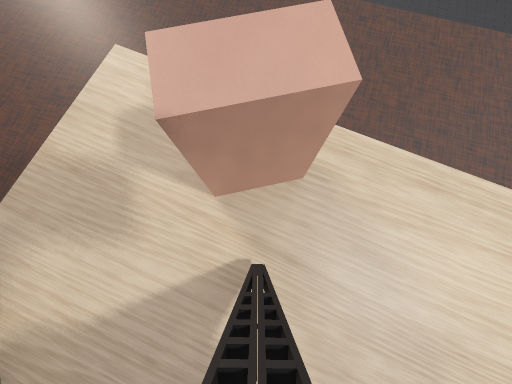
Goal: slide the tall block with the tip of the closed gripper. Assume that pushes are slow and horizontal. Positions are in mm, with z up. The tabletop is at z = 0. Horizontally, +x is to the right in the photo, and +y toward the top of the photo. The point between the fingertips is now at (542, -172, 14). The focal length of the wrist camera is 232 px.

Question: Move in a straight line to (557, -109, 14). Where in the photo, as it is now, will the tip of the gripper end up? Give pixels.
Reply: (281, 164)

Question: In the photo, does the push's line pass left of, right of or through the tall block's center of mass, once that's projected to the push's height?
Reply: Right of it

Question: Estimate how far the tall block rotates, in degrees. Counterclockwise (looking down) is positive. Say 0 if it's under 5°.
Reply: 20
